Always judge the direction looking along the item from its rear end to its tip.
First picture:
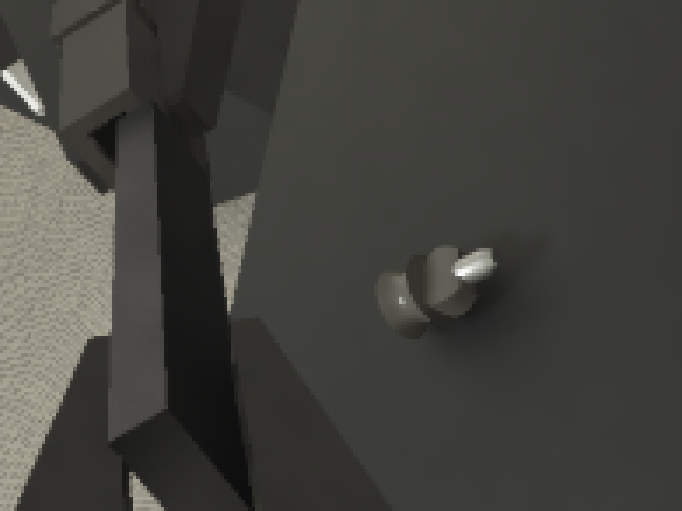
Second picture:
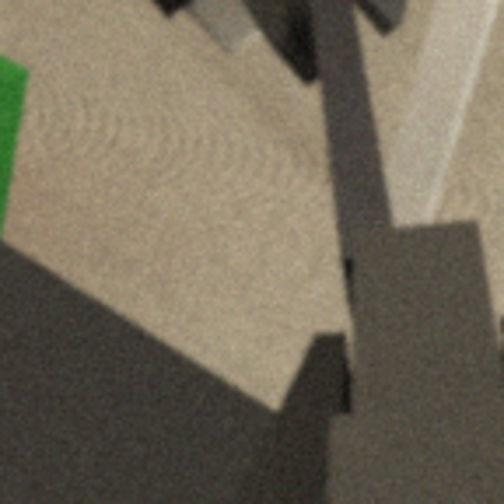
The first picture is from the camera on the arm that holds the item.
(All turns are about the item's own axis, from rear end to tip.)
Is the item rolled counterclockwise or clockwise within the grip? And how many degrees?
Counterclockwise, 28 deg
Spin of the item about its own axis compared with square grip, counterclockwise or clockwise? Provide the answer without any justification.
Counterclockwise
